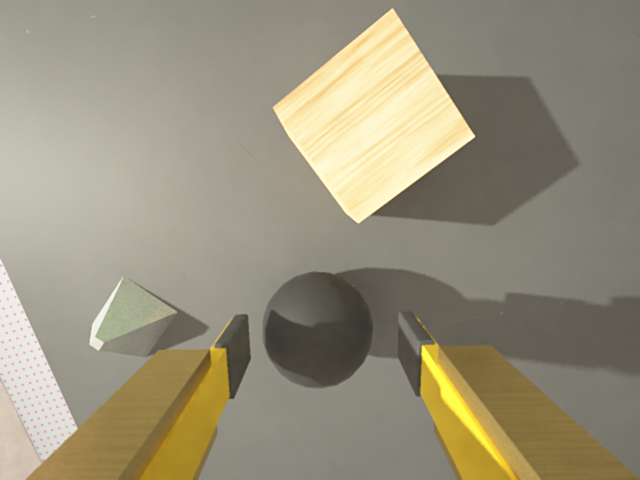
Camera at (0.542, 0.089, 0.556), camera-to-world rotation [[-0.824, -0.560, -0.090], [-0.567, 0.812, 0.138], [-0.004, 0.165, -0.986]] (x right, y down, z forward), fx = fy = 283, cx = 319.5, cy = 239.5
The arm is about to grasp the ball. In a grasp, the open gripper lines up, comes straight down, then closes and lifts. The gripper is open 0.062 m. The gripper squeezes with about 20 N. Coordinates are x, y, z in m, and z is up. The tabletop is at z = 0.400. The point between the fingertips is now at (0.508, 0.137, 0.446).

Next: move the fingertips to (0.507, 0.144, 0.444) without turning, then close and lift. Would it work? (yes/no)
no

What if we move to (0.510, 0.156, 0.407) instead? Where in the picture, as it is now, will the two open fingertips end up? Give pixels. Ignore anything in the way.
(245, 325) and (355, 323)

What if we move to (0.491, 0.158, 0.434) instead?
(262, 376) and (392, 374)

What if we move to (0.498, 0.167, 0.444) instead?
(233, 397) and (373, 395)
